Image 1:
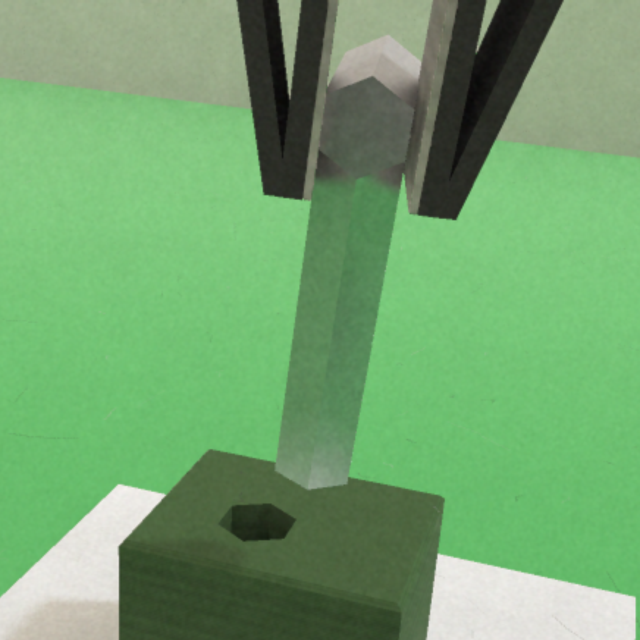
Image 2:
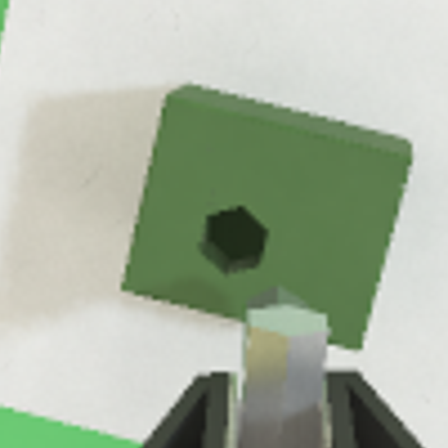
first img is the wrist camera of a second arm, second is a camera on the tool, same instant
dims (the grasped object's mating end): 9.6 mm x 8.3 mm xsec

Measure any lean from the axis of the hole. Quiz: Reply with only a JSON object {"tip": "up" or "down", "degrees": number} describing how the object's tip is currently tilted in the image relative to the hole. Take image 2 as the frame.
{"tip": "up", "degrees": 8}

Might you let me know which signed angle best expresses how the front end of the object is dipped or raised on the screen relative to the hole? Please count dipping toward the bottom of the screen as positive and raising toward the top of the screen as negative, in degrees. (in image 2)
-8°

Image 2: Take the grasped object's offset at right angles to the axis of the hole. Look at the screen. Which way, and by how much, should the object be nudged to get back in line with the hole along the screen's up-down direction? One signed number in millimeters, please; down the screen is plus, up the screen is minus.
-8.3 mm

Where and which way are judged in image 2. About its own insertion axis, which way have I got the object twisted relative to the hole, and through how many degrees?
Counterclockwise, through 10 degrees.
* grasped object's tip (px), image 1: (312, 469)
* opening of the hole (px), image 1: (257, 521)
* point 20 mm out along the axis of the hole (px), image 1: (264, 377)
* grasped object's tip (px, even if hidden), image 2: (275, 317)
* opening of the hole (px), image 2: (233, 240)
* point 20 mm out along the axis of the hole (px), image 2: (219, 265)
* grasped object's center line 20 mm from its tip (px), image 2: (276, 372)
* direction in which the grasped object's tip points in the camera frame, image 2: [0.02, -0.36, 0.93]
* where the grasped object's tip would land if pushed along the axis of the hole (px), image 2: (281, 299)
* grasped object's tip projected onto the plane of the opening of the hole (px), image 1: (306, 561)
